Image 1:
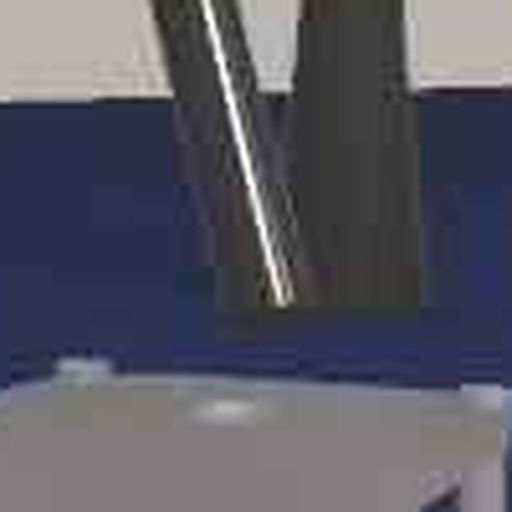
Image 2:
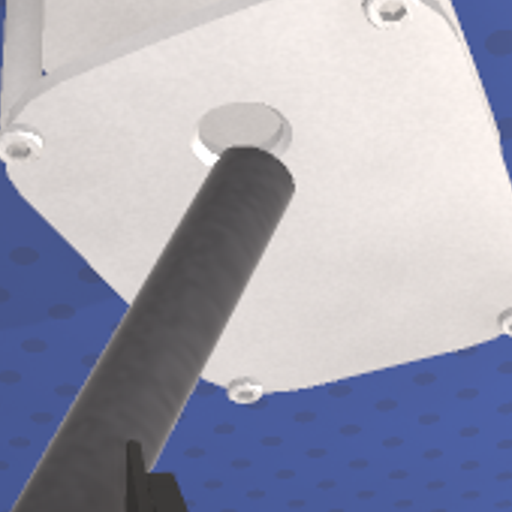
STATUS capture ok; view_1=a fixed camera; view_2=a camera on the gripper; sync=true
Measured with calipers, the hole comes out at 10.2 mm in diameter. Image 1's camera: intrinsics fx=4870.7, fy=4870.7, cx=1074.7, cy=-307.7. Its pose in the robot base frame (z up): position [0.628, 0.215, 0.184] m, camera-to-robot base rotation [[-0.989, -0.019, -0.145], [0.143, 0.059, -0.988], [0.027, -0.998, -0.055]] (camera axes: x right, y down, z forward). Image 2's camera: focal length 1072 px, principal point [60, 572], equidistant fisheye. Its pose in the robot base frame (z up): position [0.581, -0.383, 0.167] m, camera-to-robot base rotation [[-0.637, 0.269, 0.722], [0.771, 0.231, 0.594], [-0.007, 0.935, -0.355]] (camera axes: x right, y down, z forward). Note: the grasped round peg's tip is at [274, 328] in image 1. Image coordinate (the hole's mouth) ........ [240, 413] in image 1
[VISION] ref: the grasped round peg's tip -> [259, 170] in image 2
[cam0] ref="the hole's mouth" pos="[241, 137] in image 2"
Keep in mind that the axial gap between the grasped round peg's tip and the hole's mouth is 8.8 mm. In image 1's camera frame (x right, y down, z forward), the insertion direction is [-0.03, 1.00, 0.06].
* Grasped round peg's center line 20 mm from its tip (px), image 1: [231, 152]
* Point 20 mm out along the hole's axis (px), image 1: [244, 228]
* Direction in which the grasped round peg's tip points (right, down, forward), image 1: [0.28, 0.92, -0.27]
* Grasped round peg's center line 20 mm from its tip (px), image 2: [191, 293]
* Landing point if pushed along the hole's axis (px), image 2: [251, 115]
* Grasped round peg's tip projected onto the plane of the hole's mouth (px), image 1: [273, 410]
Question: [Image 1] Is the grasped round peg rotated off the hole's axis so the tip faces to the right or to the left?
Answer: Right
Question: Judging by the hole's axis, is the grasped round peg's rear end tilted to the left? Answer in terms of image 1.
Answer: Yes
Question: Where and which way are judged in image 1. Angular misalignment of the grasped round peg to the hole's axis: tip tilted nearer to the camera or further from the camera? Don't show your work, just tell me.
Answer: Nearer
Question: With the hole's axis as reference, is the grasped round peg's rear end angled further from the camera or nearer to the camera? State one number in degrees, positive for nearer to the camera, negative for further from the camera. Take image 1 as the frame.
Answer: -22
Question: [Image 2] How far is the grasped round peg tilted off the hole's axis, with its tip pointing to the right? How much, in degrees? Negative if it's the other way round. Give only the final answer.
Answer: +25
